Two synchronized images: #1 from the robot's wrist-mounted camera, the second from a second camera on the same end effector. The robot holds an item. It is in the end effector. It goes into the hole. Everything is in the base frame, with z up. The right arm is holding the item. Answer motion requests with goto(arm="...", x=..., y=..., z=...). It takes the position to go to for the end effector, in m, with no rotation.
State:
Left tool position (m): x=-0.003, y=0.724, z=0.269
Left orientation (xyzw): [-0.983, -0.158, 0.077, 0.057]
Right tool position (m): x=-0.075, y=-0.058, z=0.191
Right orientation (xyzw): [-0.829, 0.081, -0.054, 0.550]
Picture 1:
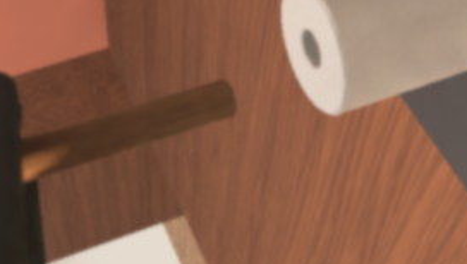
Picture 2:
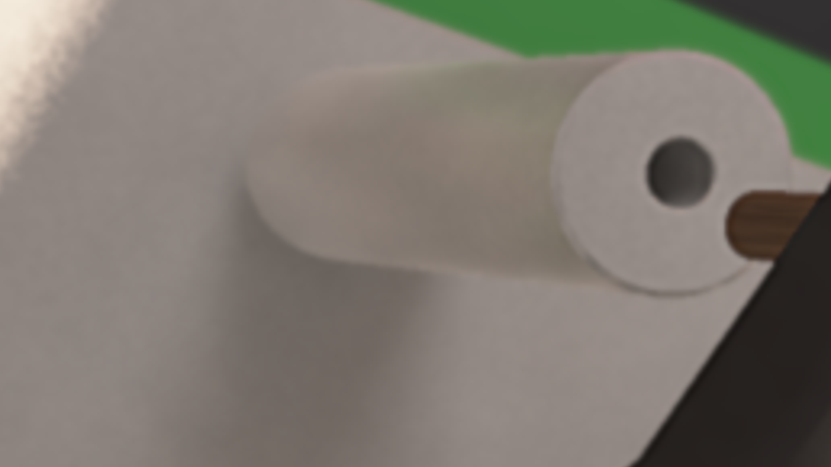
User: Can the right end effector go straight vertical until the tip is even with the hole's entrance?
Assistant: goto(arm="right", x=-0.075, y=-0.058, z=0.180)
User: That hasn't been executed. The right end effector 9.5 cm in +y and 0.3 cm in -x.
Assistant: goto(arm="right", x=-0.078, y=0.037, z=0.191)
